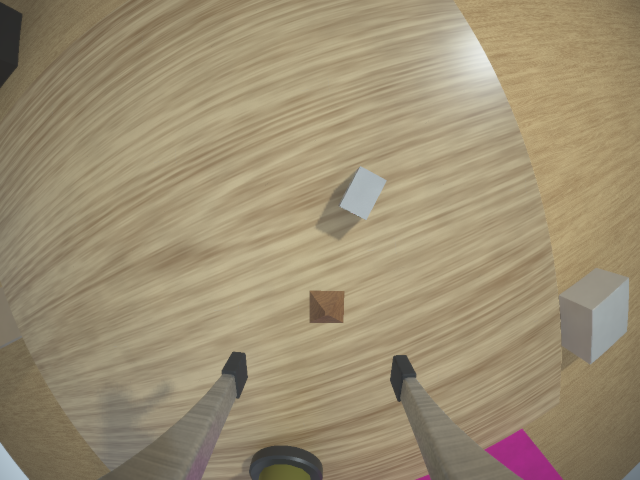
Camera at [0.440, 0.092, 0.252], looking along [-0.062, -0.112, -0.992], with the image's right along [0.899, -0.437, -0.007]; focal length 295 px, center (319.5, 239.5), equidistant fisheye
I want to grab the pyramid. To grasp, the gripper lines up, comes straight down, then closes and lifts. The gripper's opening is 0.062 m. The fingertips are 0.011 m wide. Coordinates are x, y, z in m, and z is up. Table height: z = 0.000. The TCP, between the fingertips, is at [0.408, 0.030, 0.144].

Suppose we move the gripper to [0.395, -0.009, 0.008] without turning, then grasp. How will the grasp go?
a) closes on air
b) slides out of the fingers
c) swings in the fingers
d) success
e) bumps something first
a
